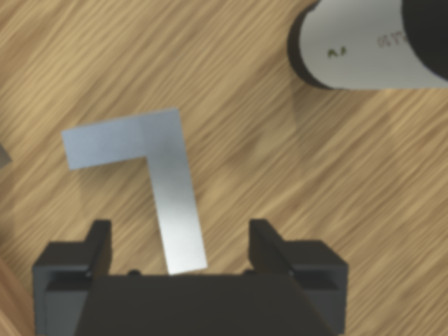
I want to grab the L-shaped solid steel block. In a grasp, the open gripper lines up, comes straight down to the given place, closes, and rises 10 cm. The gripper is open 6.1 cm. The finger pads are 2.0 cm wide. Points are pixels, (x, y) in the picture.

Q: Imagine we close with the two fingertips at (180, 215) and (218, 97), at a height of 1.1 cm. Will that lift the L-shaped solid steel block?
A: No
